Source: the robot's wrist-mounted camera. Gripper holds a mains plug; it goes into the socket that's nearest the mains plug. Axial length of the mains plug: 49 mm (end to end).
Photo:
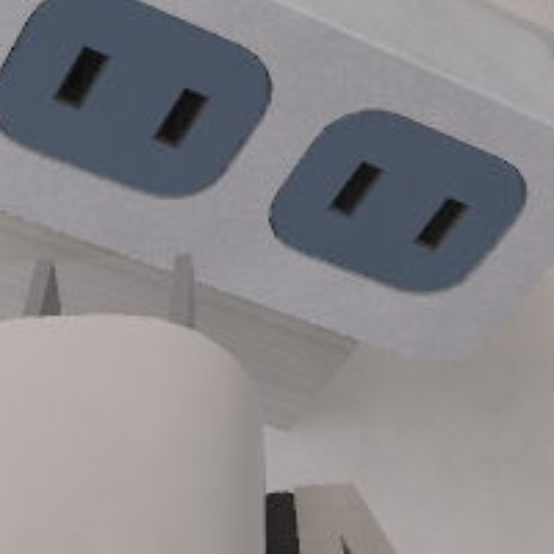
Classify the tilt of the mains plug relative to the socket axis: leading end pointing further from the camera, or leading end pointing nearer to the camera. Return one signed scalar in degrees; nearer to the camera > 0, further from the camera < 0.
-1
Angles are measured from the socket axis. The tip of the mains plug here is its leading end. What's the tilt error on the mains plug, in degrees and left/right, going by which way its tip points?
5° right
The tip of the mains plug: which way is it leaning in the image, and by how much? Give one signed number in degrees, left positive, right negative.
-5°
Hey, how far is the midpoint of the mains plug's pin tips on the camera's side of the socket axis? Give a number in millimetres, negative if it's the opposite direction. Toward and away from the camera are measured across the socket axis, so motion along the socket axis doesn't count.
-0.9
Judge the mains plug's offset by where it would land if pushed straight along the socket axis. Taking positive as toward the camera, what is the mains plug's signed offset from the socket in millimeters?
-0.9 mm
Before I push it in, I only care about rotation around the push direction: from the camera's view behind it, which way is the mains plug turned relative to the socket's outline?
Counterclockwise
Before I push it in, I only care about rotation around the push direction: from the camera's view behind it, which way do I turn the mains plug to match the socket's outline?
Clockwise
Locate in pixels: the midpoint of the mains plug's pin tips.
x=118, y=280
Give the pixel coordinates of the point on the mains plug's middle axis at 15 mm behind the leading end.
x=95, y=416
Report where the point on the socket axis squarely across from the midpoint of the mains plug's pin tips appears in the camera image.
x=123, y=273
